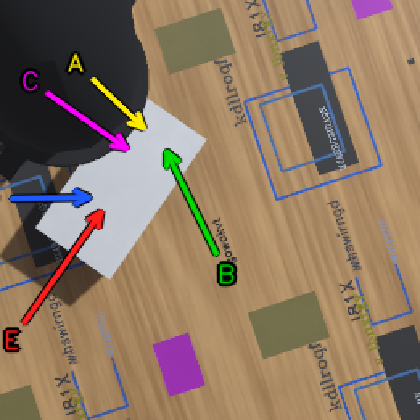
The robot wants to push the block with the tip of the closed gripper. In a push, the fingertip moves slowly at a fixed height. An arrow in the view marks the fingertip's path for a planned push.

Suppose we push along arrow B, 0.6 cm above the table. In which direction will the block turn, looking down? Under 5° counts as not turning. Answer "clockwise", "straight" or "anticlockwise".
anticlockwise
